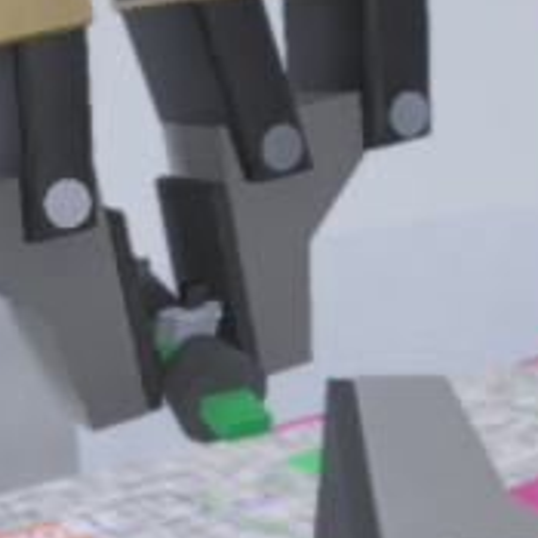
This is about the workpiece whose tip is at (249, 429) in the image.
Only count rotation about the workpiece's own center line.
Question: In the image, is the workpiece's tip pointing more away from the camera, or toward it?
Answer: toward

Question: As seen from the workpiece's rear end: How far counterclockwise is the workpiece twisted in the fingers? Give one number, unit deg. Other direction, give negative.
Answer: 10

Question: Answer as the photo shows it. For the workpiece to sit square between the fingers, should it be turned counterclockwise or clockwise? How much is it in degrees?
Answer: 10° counterclockwise

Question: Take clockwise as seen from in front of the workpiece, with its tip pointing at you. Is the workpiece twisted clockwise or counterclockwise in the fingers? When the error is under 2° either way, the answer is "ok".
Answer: clockwise
